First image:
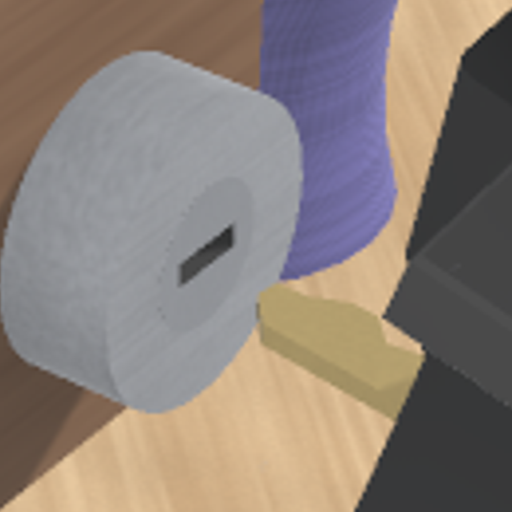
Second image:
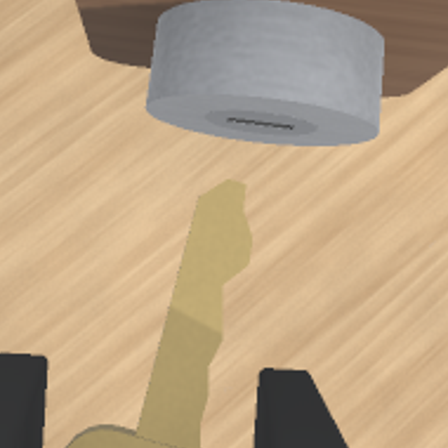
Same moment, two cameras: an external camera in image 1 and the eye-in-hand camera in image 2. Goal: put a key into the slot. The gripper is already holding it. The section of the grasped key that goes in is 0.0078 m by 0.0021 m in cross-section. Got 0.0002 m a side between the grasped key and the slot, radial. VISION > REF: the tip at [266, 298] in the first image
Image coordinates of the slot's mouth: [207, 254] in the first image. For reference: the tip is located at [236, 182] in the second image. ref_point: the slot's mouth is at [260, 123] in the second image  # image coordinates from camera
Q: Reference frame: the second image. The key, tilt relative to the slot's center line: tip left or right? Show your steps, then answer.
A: Tip at [236, 182]
20 mm back along its center line: [192, 353]
If it were straight, that would be at [216, 358]
The difference has a component of 24.9 px left
At about 8.84 px/mm, that's 24.9 / 8.84 = 2.8 mm
Its rear end leans asin(2.8 / 20) = 8° that way, so its tip points right
Answer: Right

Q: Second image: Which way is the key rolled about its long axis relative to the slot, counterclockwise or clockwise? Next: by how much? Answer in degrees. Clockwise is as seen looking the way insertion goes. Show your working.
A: Across its tip, its midline runs from [226, 179] to [245, 184]
Matched to the slot, that would run from [226, 179] to [245, 184]
So it's rolled about 0°
Answer: 0°

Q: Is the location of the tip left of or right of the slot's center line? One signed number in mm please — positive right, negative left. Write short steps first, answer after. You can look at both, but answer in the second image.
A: Tip at [236, 182], slot at [260, 123]
Gap along the axis ≈ 7.5 mm
Pushed straight in, it lands at [242, 121]
Its miss has a component of 17.8 px left
Scale that way ≈ 8.2 px/mm
Offset = 17.8 / 8.2 = 2.2 mm
Answer: -2.2
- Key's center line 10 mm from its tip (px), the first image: [357, 350]
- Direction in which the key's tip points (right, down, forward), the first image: [-0.74, -0.40, 0.54]
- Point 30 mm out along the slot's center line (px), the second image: [233, 385]
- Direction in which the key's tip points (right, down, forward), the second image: [0.26, -0.93, 0.25]
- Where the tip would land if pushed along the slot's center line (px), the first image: [192, 267]
